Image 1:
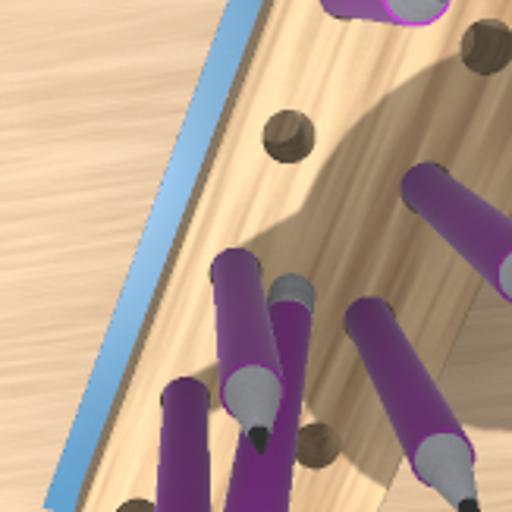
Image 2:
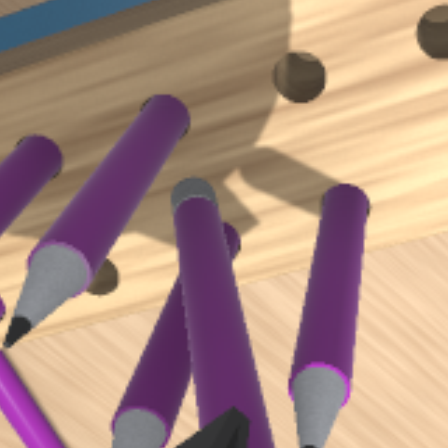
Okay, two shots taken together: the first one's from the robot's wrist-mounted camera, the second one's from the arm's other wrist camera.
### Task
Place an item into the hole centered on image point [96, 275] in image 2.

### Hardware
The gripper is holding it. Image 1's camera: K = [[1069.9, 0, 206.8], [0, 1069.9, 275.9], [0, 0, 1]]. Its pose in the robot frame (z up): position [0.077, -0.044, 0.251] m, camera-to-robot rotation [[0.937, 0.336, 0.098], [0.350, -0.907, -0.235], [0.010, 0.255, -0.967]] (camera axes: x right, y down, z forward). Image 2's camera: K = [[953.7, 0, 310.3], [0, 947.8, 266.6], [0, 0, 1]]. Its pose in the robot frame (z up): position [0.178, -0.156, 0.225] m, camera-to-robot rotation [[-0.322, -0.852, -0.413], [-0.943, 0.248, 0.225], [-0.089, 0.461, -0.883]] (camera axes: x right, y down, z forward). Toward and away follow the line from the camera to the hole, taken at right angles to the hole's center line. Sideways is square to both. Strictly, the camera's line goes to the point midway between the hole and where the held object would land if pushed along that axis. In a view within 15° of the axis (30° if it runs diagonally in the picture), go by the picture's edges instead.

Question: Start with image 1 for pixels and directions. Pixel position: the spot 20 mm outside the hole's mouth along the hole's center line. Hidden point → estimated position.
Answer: (298, 151)
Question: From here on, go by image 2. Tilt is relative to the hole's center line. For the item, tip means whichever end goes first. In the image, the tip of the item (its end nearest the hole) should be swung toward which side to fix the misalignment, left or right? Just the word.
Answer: right
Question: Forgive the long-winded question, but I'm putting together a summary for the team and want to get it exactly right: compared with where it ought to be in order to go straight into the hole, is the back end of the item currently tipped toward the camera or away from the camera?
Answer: Toward
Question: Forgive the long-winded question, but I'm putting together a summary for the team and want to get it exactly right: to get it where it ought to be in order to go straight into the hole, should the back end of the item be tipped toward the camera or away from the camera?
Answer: Away
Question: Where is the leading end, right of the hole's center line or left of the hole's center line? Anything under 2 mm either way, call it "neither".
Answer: right
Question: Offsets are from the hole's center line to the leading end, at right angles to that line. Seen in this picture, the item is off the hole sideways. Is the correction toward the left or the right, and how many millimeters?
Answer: Toward the left, 9.7 mm
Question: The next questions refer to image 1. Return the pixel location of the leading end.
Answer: (292, 292)
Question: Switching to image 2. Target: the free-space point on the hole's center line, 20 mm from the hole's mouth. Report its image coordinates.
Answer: (68, 320)
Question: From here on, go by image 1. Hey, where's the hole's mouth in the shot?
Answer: (289, 136)
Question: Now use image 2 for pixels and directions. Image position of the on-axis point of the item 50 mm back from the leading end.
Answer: (213, 309)
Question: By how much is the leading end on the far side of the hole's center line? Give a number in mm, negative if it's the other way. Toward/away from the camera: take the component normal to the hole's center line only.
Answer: -29.8
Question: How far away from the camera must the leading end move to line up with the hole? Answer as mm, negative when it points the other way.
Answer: 29.8
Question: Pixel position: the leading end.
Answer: (192, 196)
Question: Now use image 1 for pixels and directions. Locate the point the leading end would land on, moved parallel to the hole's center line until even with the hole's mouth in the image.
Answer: (292, 290)
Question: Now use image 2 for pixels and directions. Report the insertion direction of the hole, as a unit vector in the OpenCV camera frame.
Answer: [0.09, -0.46, 0.88]
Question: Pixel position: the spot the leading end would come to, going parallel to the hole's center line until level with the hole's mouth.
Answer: (194, 194)
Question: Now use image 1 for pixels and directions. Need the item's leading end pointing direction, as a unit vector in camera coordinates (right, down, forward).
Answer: [0.15, -0.45, 0.88]
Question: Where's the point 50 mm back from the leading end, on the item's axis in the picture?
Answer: (268, 436)
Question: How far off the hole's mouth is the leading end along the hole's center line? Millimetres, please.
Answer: 1.1 mm
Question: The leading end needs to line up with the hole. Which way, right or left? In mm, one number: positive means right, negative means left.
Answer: -1.2
